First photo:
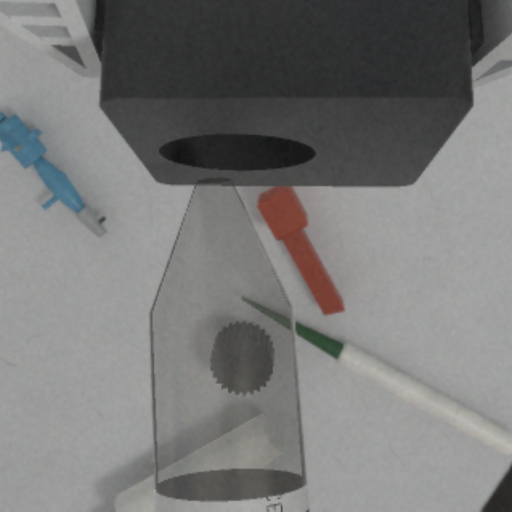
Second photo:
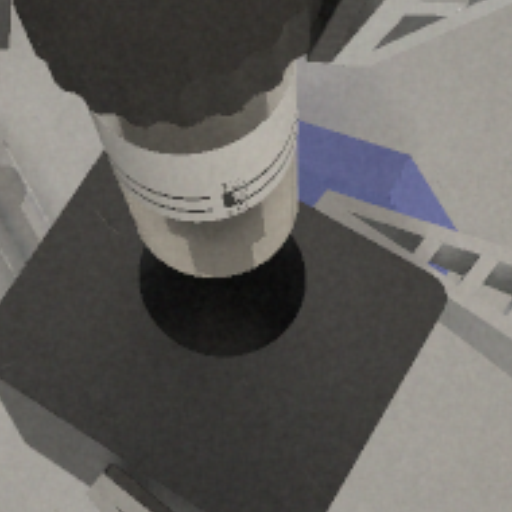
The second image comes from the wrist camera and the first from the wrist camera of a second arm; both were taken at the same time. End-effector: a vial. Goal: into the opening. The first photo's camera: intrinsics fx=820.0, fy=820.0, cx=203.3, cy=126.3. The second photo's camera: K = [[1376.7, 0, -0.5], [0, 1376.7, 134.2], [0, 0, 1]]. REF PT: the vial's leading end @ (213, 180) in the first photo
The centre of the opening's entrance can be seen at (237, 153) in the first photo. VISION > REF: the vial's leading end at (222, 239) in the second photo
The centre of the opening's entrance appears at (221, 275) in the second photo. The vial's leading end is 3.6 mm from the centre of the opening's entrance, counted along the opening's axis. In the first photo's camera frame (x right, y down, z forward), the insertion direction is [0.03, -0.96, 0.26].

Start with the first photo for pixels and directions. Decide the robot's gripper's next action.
Swing the vial's back end 4° left and 3° closer to the camera, pivoting on its tip. Shift the vial 3 mm right and 2 mm closer to the camera. Then push it straight in.
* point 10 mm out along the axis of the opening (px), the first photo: (236, 221)
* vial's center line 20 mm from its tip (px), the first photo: (221, 318)
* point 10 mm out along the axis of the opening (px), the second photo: (223, 253)
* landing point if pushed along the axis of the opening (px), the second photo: (221, 247)
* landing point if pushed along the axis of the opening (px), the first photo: (214, 157)
